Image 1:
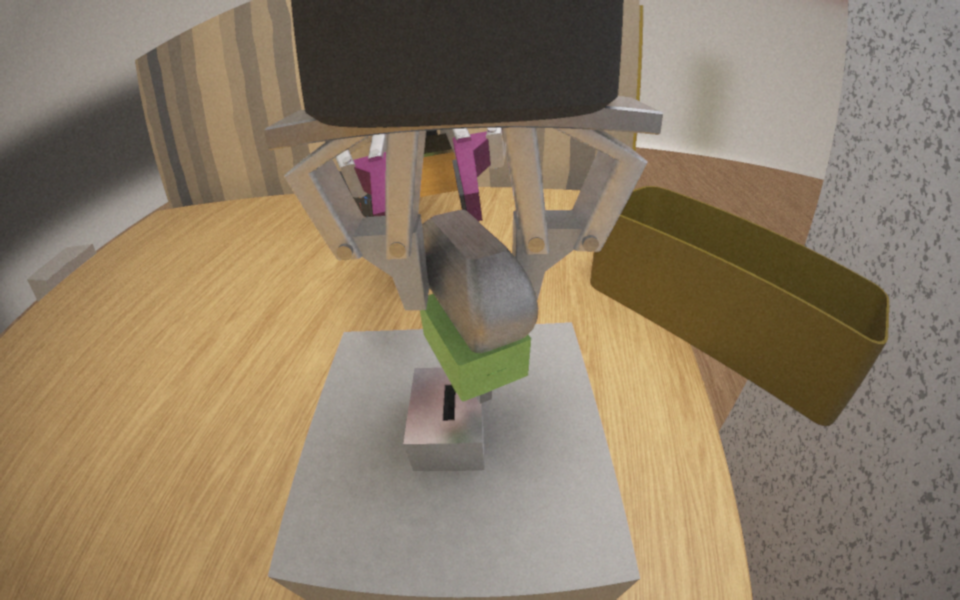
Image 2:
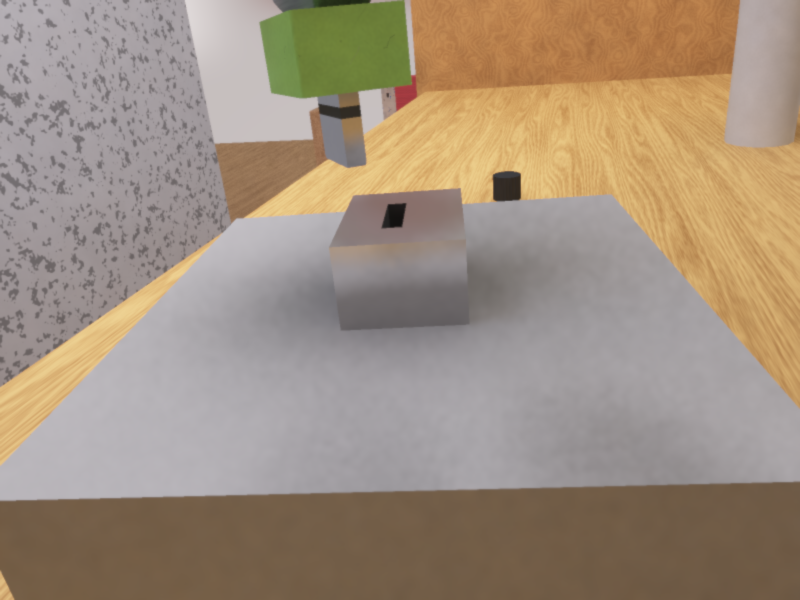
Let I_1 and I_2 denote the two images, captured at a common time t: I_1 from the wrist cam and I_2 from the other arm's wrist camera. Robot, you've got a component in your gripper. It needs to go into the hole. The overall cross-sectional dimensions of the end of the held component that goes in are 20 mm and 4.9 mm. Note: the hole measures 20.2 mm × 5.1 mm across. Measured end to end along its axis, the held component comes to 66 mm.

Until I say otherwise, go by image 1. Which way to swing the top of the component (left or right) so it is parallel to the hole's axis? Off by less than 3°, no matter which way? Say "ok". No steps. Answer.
ok
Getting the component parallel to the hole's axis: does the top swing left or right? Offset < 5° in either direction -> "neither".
neither
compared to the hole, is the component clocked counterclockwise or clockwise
counterclockwise
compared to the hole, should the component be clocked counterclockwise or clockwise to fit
clockwise
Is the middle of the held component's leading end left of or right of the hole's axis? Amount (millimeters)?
Right, 11.0 mm
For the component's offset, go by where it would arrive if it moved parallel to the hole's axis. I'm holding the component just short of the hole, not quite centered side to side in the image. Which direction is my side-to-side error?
Rightward.
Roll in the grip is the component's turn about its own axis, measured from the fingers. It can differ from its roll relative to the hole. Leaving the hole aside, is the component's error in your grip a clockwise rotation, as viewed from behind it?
No
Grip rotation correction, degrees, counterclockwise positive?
-25°
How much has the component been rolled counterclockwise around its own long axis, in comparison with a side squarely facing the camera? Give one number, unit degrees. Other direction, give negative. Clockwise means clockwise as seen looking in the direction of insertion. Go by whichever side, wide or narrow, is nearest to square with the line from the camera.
23
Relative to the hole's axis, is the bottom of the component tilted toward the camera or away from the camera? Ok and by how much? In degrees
Away, 3°
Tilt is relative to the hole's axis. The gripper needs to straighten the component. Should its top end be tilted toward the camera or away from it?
away
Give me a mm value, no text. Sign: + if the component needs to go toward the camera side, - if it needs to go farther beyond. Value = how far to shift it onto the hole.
-4.5
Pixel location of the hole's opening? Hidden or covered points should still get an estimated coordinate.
(449, 401)
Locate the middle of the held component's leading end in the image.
(474, 384)
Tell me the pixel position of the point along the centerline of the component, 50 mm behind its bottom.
(468, 277)
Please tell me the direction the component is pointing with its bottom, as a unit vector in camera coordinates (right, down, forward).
[0.02, 0.78, 0.62]
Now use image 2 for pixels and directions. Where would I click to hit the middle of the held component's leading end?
(345, 161)
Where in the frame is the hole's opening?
(394, 215)
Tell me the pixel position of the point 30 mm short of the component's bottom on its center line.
(328, 31)
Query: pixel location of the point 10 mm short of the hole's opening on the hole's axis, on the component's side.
(390, 176)
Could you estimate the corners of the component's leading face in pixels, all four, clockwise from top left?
(326, 158), (343, 155), (366, 165), (347, 168)
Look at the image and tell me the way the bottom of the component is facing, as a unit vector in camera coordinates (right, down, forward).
[0.10, 0.92, 0.38]
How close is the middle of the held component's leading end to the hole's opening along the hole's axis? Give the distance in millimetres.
13.7 mm
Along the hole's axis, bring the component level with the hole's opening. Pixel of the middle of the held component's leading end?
(351, 214)
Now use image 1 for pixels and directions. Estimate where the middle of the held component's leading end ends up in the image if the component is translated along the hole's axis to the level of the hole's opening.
(476, 406)
